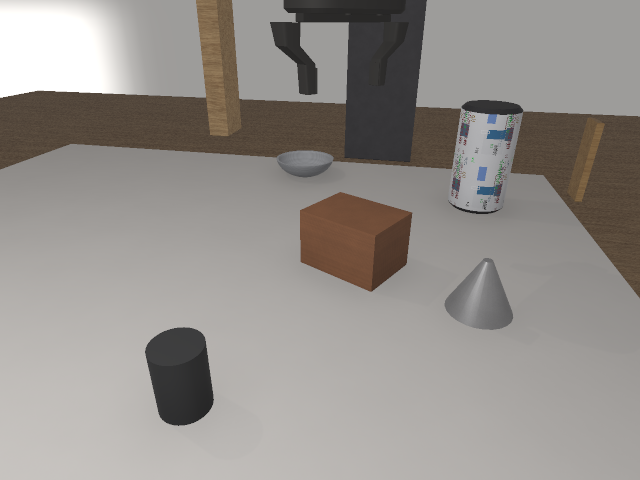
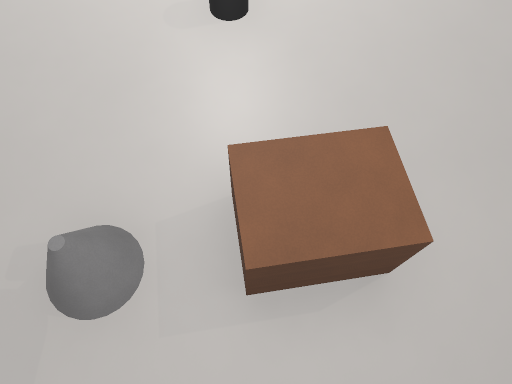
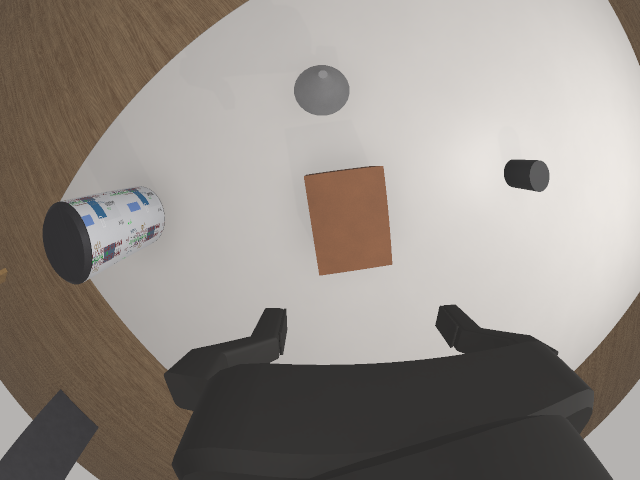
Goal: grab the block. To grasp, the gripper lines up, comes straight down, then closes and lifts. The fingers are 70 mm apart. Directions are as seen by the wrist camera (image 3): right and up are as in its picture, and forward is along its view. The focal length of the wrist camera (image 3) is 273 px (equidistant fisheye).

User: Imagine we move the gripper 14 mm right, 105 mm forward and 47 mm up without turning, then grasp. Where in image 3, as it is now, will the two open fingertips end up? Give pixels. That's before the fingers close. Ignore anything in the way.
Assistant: (318, 225) and (401, 227)

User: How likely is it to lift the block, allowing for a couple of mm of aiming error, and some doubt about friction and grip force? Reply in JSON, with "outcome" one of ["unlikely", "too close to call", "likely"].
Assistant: {"outcome": "unlikely"}

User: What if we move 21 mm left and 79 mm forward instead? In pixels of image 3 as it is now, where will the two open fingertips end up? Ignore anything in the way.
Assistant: (271, 287) and (366, 288)

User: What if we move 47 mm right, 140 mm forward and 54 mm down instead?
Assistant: (352, 331) and (419, 328)

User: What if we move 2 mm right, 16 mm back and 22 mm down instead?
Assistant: (289, 380) and (450, 370)

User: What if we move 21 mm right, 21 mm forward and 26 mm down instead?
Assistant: (332, 354) and (451, 346)
